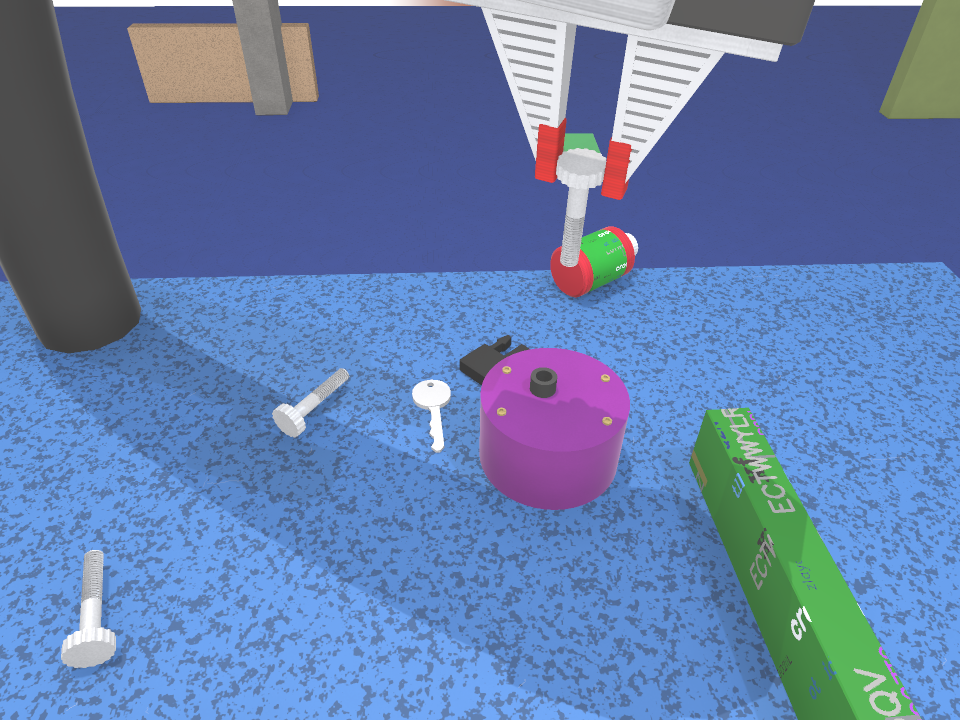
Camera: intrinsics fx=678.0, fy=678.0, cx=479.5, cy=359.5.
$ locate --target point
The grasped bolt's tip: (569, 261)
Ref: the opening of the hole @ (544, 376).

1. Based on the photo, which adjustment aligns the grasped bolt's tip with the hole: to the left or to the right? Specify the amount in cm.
0.58 cm left

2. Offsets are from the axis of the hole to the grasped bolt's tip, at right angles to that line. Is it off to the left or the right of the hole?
right

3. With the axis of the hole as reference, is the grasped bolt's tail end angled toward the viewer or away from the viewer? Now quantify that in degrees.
8° toward

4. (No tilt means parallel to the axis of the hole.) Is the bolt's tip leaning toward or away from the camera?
It's leaning away from the camera.
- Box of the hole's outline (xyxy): [535, 370, 552, 381]
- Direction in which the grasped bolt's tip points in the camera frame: [-0.01, 0.66, 0.75]
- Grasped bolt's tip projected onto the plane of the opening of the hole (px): (555, 376)
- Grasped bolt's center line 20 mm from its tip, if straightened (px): (573, 220)
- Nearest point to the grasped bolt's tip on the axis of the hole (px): (555, 261)
